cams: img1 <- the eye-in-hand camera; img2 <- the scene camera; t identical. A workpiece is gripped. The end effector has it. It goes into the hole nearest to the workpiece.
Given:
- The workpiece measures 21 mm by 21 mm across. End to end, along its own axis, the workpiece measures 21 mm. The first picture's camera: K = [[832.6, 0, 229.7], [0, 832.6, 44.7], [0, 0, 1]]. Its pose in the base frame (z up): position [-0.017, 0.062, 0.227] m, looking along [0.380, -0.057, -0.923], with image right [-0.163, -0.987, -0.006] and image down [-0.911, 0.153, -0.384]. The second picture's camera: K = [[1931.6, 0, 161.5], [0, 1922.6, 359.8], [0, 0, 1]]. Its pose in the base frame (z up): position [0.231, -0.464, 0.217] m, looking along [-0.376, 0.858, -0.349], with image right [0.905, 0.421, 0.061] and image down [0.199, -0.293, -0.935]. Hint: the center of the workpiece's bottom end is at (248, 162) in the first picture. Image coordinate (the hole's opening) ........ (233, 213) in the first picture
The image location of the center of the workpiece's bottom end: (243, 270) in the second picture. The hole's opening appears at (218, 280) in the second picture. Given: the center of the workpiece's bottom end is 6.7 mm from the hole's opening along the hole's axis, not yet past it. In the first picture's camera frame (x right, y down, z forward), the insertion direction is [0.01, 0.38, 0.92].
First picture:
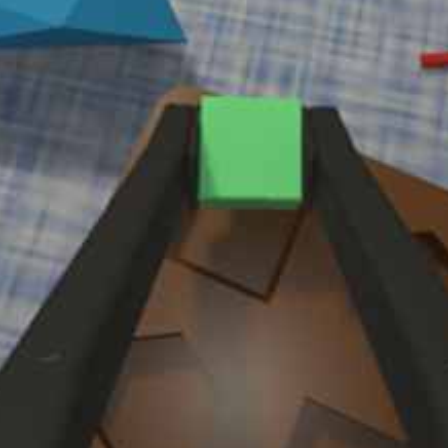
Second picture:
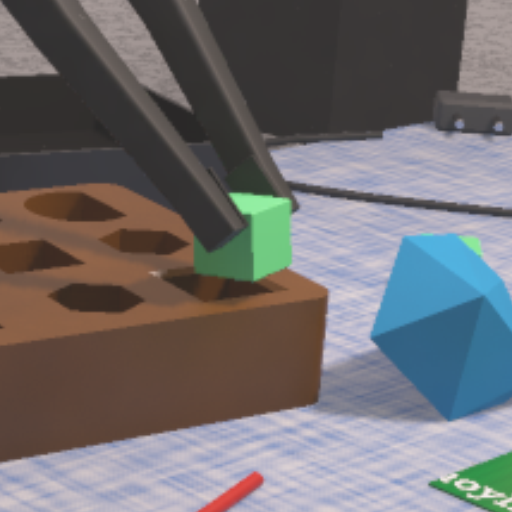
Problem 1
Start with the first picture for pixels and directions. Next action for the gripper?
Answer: Tilt the workpiece's top 6° up in the image, pivoting on its bottom. Roll it 22° clockwise, as seen from its top. Move the workpiece 3.5 mm left and 10.4 mm down in the image. Then guide it straight in.
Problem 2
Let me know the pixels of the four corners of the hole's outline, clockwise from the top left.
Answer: (203, 139), (309, 183), (264, 294), (154, 244)
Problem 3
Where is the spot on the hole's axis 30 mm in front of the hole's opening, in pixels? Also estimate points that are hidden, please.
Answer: (232, 183)
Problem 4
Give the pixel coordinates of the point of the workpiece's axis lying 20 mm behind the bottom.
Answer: (251, 147)
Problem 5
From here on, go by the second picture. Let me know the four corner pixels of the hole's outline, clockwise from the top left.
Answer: (157, 273), (230, 263), (280, 288), (206, 299)
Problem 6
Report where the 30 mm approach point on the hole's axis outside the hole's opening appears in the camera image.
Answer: (225, 186)
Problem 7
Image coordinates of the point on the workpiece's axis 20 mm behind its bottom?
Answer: (241, 205)
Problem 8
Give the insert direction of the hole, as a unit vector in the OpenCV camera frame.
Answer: [-0.06, 0.94, 0.35]
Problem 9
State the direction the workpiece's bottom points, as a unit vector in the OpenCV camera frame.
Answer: [0.04, 0.95, 0.30]
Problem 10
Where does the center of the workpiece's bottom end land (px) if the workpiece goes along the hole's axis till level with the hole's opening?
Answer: (241, 291)
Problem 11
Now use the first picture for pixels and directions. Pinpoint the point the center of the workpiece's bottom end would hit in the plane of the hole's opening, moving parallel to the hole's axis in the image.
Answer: (247, 169)
